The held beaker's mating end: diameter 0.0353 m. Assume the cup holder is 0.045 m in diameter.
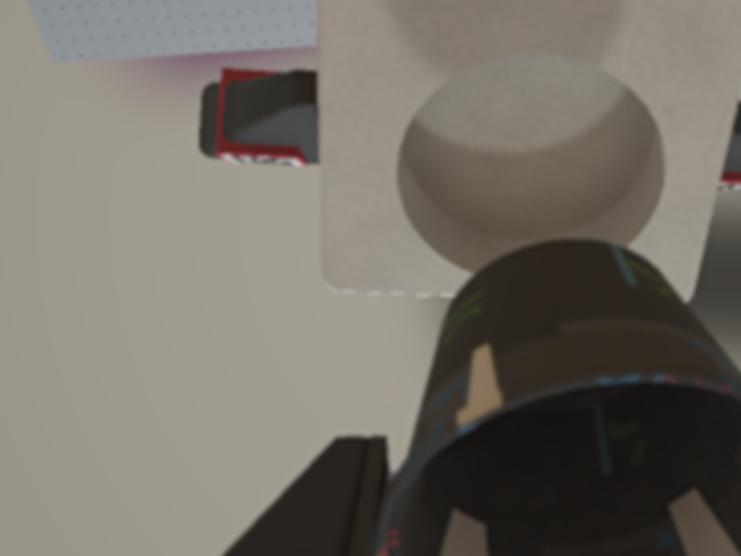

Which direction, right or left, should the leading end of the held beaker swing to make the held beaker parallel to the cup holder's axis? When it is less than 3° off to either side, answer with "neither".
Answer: Right
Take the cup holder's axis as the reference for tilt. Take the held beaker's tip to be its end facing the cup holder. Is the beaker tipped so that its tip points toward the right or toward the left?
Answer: Its tip points toward the left.
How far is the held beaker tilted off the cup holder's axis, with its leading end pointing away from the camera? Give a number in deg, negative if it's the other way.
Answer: -4
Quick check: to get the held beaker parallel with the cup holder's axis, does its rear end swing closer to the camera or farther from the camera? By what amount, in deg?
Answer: Closer, 4°
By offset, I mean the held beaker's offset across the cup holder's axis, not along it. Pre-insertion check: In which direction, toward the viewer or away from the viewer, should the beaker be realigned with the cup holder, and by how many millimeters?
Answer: Toward the viewer, 8.5 mm
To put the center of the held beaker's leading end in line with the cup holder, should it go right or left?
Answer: Left
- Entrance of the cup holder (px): (532, 177)
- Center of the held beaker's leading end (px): (560, 331)
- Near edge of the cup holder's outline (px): (518, 54)
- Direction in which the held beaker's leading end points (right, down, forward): [-0.14, -0.61, 0.78]
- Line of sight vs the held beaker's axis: 45°
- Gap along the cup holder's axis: 29.6 mm
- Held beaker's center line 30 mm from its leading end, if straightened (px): (578, 491)
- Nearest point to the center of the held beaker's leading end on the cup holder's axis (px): (542, 287)
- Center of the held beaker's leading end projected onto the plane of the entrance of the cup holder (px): (547, 217)
